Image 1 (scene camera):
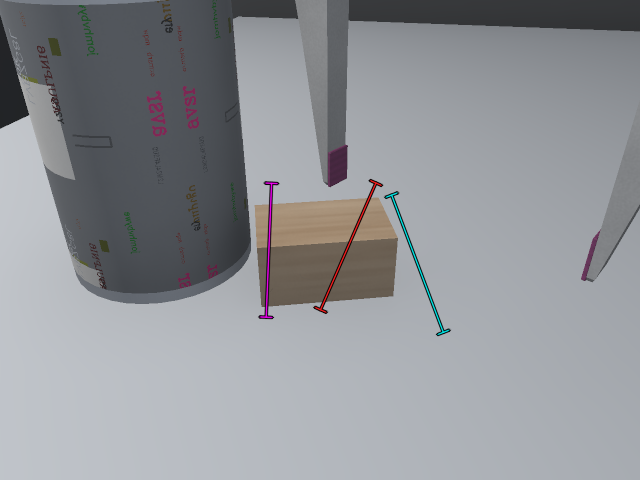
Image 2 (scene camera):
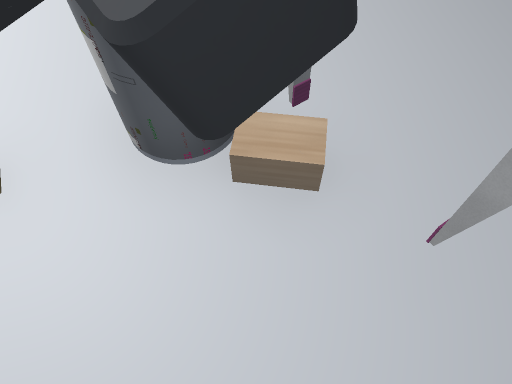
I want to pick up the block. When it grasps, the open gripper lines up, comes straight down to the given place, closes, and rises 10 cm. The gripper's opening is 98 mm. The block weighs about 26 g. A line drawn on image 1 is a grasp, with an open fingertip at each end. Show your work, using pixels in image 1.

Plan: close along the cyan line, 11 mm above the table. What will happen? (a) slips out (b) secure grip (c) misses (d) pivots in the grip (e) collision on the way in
Open fingertips: (391, 195) and (443, 332)
Way in: clear.
Between the pads: nothing. They close 4 mm to the side of it.
Answer: c
